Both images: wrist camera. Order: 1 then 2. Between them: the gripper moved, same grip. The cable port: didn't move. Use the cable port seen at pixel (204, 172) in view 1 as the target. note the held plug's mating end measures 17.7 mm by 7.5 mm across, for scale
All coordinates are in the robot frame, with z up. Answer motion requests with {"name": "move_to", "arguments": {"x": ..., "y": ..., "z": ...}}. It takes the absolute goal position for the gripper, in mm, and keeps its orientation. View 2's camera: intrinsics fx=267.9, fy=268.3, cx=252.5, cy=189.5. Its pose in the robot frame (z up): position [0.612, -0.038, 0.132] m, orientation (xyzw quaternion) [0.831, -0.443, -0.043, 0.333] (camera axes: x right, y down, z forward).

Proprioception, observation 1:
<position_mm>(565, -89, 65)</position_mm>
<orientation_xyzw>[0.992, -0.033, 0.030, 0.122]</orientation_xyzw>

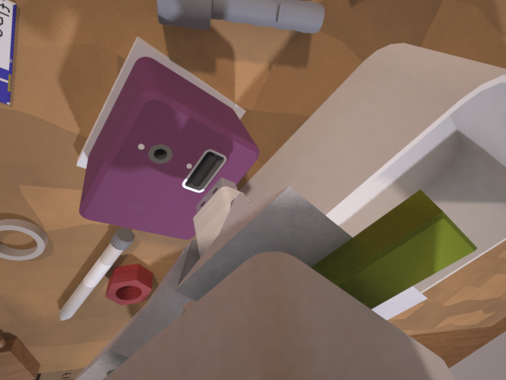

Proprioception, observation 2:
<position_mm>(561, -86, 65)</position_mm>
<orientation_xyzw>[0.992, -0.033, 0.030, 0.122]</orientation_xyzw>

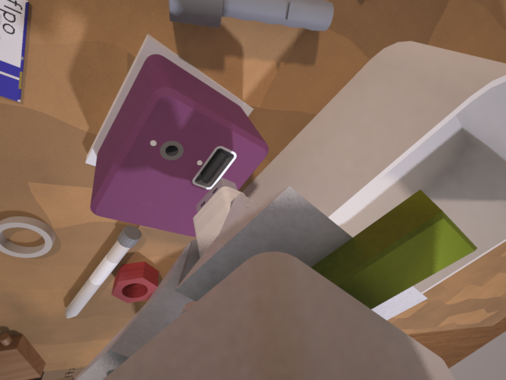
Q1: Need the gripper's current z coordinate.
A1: 65 mm

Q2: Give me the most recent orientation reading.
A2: [0.992, -0.033, 0.030, 0.122]

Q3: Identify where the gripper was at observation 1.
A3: (565, -89, 65)
